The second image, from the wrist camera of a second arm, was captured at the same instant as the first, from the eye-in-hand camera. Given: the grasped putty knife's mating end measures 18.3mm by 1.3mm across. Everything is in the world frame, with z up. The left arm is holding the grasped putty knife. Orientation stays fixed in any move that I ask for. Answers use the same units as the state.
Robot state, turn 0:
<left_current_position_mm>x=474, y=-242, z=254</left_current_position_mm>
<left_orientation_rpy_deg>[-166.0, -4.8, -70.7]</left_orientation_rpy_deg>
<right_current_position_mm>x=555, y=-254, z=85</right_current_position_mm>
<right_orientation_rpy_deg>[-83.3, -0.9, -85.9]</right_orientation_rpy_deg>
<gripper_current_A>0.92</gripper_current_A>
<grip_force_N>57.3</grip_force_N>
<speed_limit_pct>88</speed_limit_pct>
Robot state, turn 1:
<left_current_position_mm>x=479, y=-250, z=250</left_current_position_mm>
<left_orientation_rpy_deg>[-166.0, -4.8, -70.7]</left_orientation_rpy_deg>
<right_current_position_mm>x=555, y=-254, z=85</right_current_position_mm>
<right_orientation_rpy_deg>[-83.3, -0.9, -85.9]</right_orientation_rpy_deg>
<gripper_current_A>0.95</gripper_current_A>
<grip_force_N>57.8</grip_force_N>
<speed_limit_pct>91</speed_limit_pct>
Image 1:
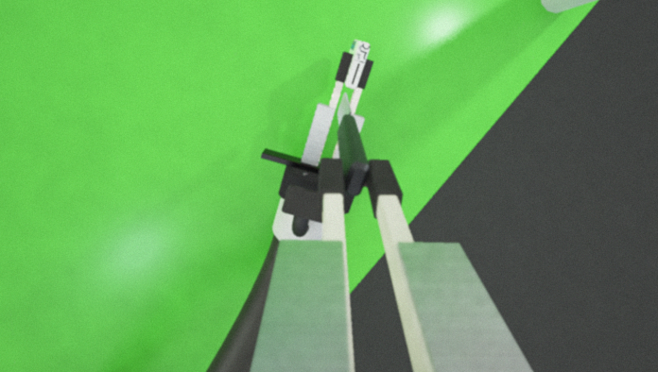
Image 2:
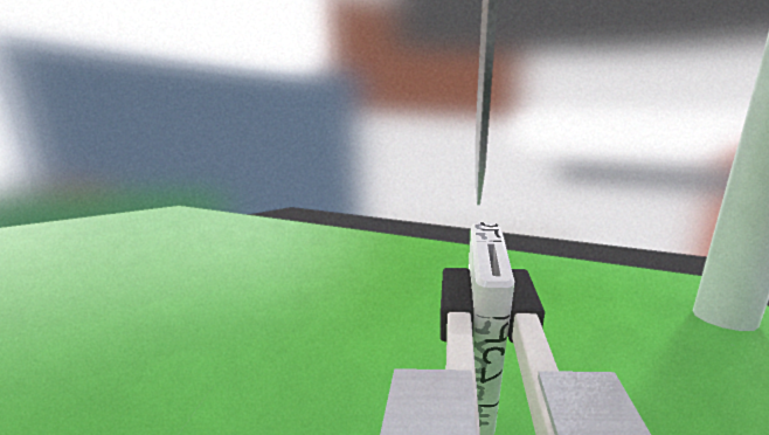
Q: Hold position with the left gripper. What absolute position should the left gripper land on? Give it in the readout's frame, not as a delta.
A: x=479, y=-250, z=250

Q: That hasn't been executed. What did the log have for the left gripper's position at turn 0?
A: x=474, y=-242, z=254
